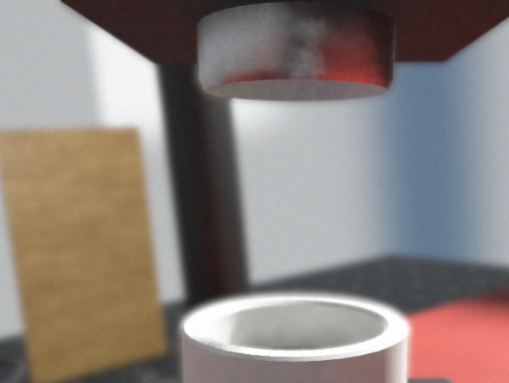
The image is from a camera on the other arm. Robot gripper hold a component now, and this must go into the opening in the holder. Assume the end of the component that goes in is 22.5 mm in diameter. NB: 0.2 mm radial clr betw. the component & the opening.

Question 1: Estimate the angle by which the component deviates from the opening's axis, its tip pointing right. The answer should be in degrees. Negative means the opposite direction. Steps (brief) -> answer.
Tip at [295, 92]
10 mm back along its center line: [296, 1]
If it were straight, that would be at [295, 1]
The difference has a component of 1.0 px right
At about 8.77 px/mm, that's 1.0 / 8.77 = 0.1 mm
Its tail end leans asin(0.1 / 10) = 1° that way, so its tip points left
Answer: -1
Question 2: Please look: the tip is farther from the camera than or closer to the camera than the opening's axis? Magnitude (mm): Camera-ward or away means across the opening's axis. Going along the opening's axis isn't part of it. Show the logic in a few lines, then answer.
Tip at [295, 92], opening at [293, 321]
Gap along the axis ≈ 28.1 mm
Pushed straight in, it lands at [297, 326]
Its miss has a component of 5.1 px closer to the camera
Scale that way ≈ 2.15 px/mm
Offset = 5.1 / 2.15 = 2.4 mm
Answer: 2.4 mm closer
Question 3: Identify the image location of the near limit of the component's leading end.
[296, 79]
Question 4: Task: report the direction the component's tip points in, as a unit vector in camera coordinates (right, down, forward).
[0.00, 0.99, 0.16]
